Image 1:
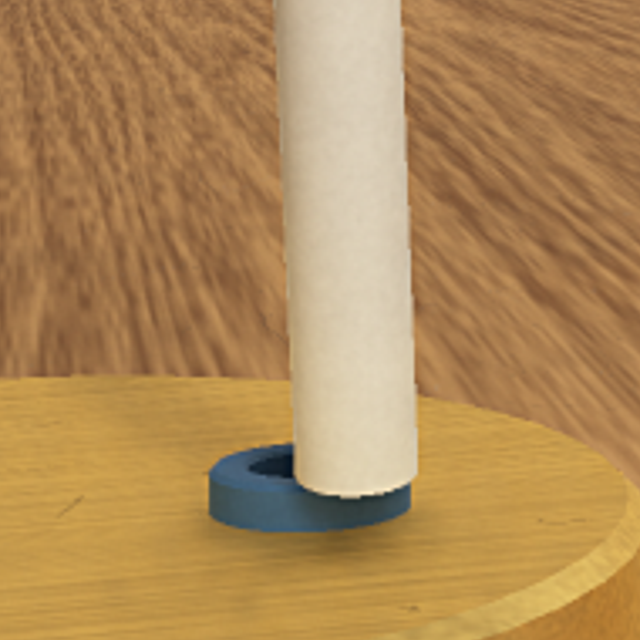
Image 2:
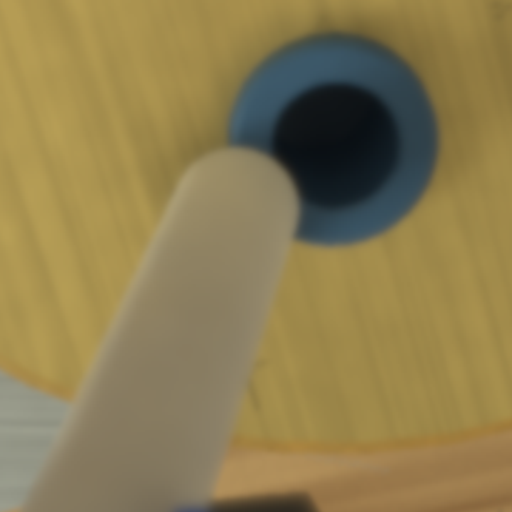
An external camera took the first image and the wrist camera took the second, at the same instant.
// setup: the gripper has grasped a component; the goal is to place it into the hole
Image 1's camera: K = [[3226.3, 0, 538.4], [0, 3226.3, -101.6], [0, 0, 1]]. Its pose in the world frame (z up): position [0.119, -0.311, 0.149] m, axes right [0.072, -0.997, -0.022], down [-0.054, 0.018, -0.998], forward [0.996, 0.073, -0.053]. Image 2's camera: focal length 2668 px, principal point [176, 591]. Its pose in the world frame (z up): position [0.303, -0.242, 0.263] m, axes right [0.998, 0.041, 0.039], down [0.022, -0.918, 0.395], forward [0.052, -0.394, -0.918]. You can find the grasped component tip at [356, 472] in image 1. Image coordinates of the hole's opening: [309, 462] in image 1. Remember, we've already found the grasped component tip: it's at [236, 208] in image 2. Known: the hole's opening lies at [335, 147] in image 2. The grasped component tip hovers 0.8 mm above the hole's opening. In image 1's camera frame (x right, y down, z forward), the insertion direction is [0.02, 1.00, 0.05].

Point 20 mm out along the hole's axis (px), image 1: [301, 151]
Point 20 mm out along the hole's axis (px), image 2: [370, 236]
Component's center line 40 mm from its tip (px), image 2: [150, 427]
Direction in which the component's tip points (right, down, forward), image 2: [0.12, -0.39, 0.91]
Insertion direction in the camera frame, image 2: [-0.04, -0.40, 0.92]
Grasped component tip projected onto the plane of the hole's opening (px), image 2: [235, 205]
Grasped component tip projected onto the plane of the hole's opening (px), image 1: [357, 484]
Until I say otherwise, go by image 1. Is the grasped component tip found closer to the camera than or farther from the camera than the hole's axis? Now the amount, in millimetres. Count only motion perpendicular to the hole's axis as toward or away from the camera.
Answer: Closer, 6.4 mm
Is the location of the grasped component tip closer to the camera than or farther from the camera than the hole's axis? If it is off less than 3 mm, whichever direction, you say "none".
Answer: Closer
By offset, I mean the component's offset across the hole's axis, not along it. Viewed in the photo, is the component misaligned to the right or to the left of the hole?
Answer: Right
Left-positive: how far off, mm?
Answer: -3.0 mm
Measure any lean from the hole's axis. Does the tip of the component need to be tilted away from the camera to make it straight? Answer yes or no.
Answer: no
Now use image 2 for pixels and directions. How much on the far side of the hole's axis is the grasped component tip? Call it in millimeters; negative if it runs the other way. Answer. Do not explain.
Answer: 1.6
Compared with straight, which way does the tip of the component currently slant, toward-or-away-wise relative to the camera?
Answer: Away from the camera
